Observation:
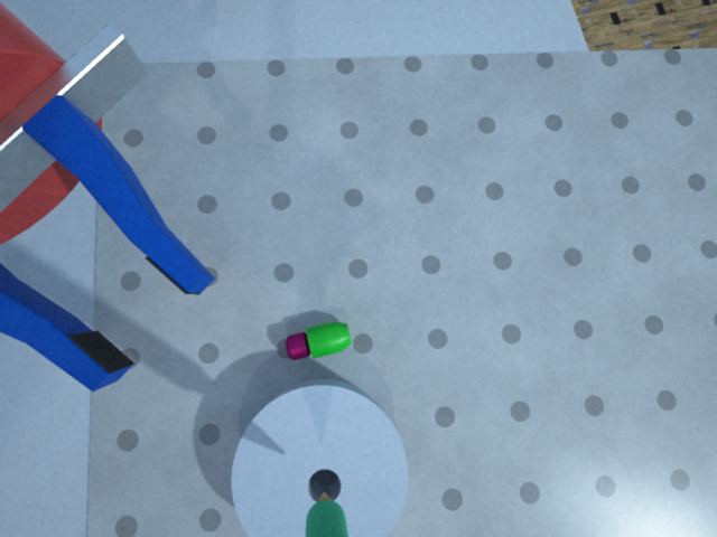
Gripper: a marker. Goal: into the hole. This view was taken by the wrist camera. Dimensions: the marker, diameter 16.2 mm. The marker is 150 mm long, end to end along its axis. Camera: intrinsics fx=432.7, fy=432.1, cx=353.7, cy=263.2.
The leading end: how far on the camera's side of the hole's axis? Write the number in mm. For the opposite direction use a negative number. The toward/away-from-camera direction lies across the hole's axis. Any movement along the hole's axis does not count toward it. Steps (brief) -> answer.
Leading end at (324, 494), hole at (324, 486)
Gap along the axis ≈ 23.9 mm
Pushed straight in, it lands at (325, 477)
Its miss has a component of 8.7 px closer to the camera
Scale that way ≈ 1.99 px/mm
Offset = 8.7 / 1.99 = 4.4 mm
Answer: 4.4
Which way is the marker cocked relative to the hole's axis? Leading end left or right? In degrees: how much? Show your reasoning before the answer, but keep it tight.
Leading end at (324, 494)
30 mm back along its center line: (325, 518)
If it were straight, that would be at (322, 520)
The difference has a component of 2.8 px right
At about 2.41 px/mm, that's 2.8 / 2.41 = 1.2 mm
Its tail end leans asin(1.2 / 30) = 2° that way, so its leading end points left
Answer: 2 degrees left
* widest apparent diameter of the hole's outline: 35 px
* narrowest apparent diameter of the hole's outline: 33 px
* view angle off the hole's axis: 18 degrees
